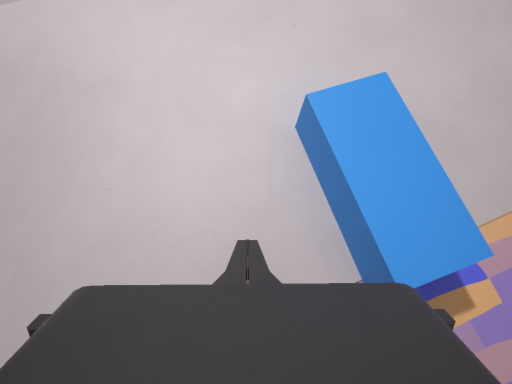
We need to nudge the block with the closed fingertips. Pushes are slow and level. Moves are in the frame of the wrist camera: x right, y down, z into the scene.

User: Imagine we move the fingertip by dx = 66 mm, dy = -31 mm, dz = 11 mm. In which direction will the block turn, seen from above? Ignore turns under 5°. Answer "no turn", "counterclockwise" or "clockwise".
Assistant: no turn
